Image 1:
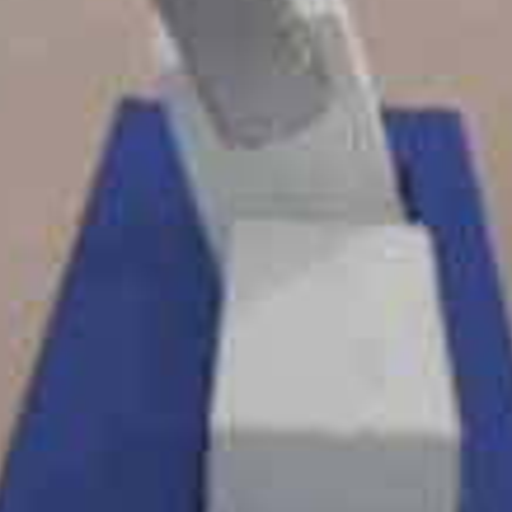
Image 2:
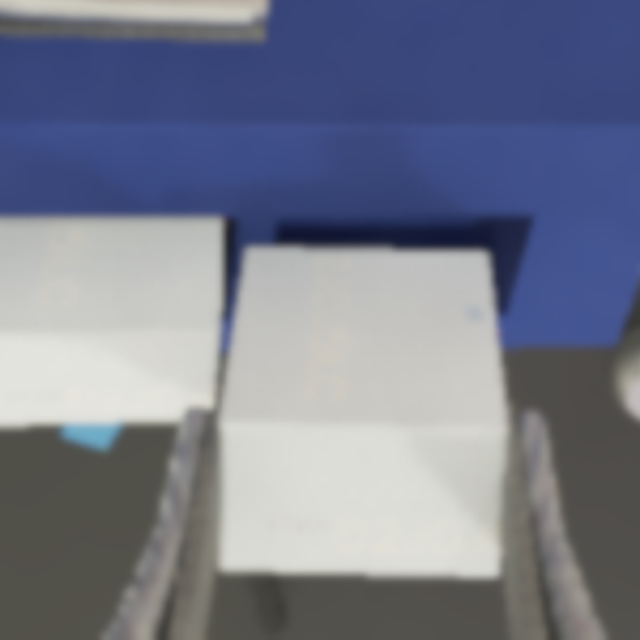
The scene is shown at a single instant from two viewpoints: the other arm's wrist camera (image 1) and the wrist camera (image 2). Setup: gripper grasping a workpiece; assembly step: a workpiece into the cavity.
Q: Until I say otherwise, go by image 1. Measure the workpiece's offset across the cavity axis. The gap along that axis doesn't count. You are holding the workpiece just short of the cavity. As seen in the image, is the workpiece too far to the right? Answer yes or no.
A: No
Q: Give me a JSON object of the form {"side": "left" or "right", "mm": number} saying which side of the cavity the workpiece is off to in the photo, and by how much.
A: {"side": "left", "mm": 1.6}
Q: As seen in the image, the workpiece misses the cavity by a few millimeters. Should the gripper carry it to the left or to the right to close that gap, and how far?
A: To the right, 1.6 mm
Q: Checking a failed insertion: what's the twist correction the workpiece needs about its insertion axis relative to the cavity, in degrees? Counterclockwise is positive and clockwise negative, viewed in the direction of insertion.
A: -5°
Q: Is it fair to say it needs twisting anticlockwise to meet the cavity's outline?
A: No
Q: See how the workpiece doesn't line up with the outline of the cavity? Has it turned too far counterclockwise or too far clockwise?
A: counterclockwise
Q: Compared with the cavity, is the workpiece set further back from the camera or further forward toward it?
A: Further forward
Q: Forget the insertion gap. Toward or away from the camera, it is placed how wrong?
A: Too much toward the camera
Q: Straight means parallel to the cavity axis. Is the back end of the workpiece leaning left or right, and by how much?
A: Left, 18°
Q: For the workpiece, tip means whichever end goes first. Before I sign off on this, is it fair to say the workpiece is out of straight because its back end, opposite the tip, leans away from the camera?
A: No
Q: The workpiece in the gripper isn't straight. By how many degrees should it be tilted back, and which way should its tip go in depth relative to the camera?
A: 8°, tip toward the camera
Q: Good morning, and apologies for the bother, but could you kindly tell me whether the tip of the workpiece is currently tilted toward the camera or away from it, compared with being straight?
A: Away
